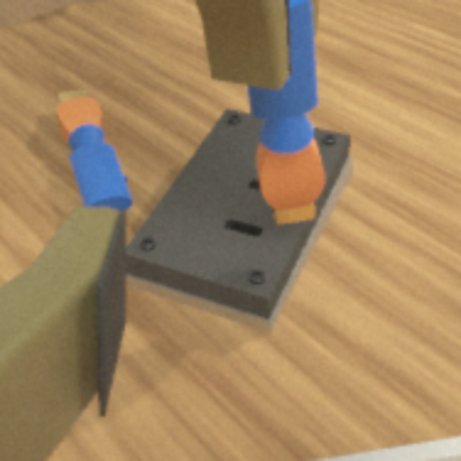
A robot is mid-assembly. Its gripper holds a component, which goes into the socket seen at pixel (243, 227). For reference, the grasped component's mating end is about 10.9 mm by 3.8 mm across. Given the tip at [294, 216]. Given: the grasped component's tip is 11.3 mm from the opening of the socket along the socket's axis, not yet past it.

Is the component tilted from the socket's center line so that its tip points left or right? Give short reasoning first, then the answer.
Tip at [294, 216]
30 mm back along its center line: [287, 143]
If it were straight, that would be at [294, 127]
The difference has a component of 7.9 px left
At about 4.1 px/mm, that's 7.9 / 4.1 = 1.9 mm
Its rear end leans asin(1.9 / 30) = 4° that way, so its tip points right
Answer: Right

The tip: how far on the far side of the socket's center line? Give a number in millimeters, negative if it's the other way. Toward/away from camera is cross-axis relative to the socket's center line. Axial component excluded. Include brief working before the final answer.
Tip at [294, 216], socket at [243, 227]
Gap along the axis ≈ 11.3 mm
Pushed straight in, it lands at [293, 246]
Its miss has a component of 18.3 px to the near side
Scale that way ≈ 2.51 px/mm
Offset = 18.3 / 2.51 = 7.3 mm
Answer: -7.3

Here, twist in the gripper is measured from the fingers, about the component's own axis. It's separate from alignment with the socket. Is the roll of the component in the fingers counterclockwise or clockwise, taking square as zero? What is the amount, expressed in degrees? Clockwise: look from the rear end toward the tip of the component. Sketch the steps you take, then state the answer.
Across its tip, its midline runs from [275, 219] to [313, 213]
Square in the fingers, that would run from [276, 211] to [312, 221]
So it's rolled about 30° counterclockwise
Answer: Counterclockwise, 30°

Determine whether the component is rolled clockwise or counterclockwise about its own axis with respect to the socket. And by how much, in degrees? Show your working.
Across its tip, its midline runs from [275, 219] to [313, 213]
Matched to the socket, that would run from [276, 211] to [312, 221]
So it's rolled about 30° counterclockwise
Answer: Counterclockwise, 30°

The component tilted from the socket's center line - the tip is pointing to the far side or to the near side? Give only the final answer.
Far side

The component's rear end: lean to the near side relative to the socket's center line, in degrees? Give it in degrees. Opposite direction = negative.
11
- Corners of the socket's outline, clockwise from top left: [228, 218], [264, 228], [258, 237], [222, 227]
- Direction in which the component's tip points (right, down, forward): [0.17, 0.69, 0.70]
